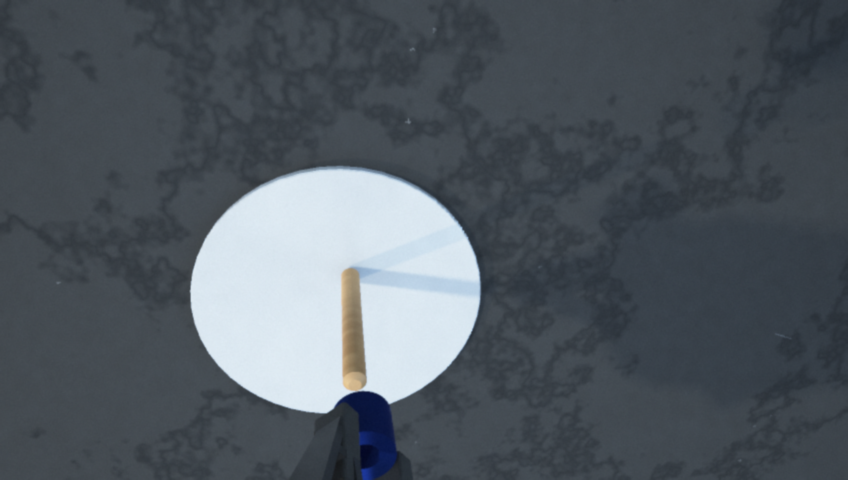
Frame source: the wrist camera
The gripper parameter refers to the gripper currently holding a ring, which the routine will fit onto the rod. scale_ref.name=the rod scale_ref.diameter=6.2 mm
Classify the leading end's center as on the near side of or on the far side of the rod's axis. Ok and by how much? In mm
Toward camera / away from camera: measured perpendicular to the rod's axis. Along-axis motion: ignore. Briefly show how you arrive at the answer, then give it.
Leading end at (361, 413), rod at (354, 385)
Gap along the axis ≈ 11.4 mm
Pushed straight on, it lands at (359, 381)
Its miss has a component of 3.7 px to the near side
Scale that way ≈ 3.12 px/mm
Offset = 3.7 / 3.12 = 1.2 mm
Answer: 1.2 mm to the near side

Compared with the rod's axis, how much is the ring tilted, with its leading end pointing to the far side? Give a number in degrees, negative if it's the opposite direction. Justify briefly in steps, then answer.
If it were straight, the ring would be seen about 43° from end-on
It's seen about 41° from end-on
Its back end leans 43 - 41 = 2° to the near side, so its leading end points to the far side
Answer: +2

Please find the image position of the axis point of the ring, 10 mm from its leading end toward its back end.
(363, 445)

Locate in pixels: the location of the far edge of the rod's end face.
(355, 390)

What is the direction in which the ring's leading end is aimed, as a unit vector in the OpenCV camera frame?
[-0.14, -0.40, 0.91]

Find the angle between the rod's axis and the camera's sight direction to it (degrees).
41

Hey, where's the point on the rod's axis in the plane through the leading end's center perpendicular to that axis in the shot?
(356, 418)
